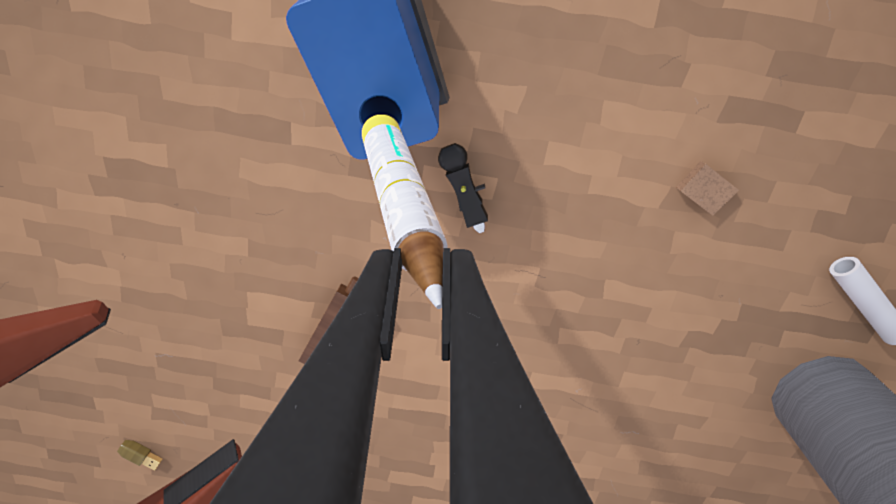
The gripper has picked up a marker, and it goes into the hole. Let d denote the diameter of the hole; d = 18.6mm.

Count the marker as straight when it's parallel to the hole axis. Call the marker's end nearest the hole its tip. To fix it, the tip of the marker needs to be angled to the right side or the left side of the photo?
It needs to be angled to the right side.
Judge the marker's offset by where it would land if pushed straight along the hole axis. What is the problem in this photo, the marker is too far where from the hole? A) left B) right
B
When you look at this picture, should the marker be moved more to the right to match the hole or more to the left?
left
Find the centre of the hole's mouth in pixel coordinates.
(381, 116)
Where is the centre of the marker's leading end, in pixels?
(380, 132)
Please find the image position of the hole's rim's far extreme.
(376, 135)
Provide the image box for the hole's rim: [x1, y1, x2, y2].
[360, 96, 401, 135]
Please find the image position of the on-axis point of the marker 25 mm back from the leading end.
(389, 158)
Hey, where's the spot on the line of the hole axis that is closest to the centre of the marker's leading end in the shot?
(378, 128)
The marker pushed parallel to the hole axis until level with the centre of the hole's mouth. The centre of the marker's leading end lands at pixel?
(383, 120)
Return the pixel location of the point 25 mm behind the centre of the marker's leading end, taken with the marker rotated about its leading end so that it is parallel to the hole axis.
(374, 159)
